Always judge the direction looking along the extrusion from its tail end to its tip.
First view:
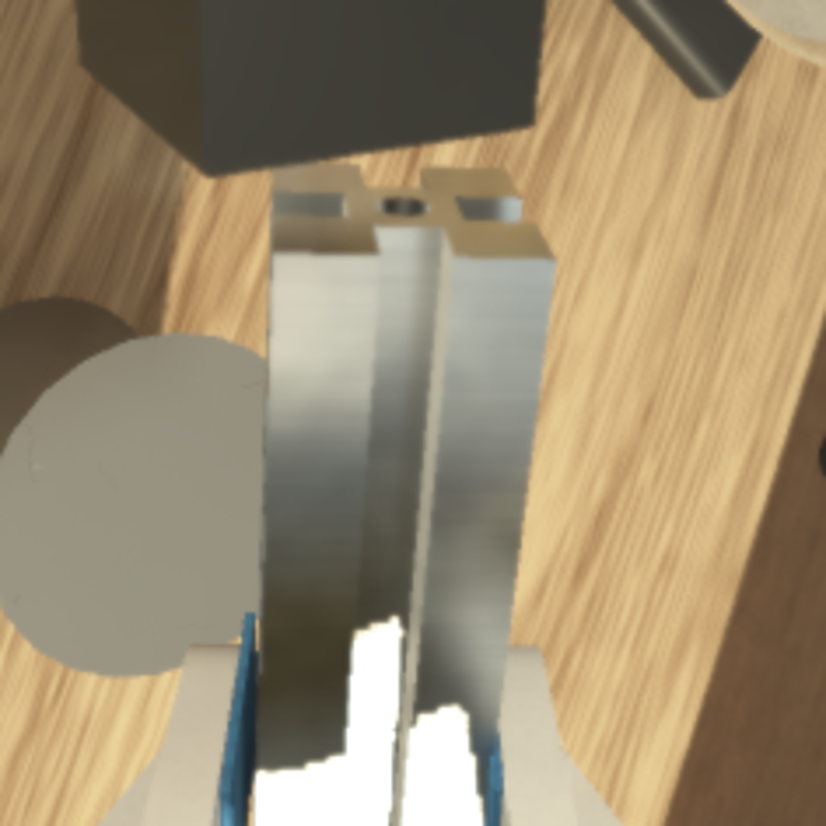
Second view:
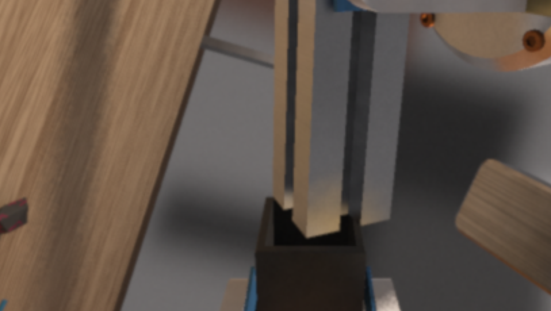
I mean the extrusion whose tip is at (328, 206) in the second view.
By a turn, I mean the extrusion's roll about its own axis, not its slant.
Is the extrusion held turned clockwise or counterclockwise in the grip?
Clockwise
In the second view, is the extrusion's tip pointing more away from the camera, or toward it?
Away
